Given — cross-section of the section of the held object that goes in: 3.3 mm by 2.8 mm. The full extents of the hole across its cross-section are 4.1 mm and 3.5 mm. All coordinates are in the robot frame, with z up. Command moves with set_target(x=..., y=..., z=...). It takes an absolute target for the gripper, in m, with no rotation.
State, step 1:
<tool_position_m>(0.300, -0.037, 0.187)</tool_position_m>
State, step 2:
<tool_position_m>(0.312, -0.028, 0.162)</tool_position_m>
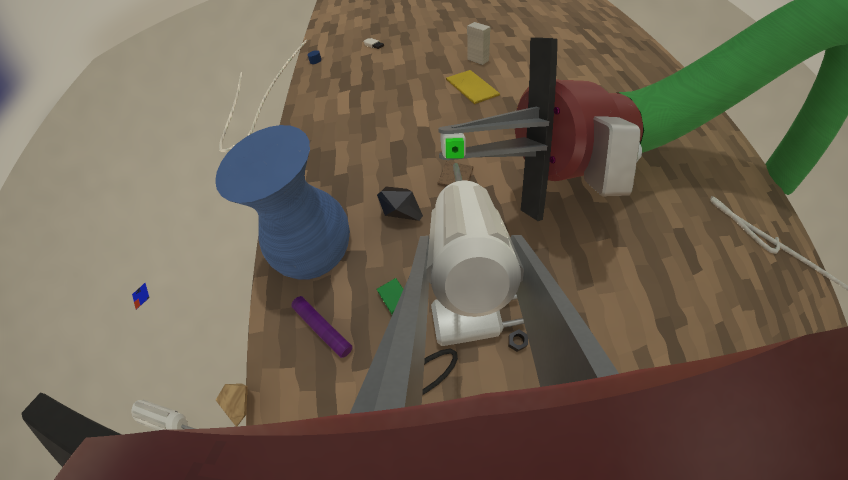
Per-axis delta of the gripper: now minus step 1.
(0.012, 0.009, -0.025)

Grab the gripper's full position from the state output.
(0.312, -0.028, 0.162)
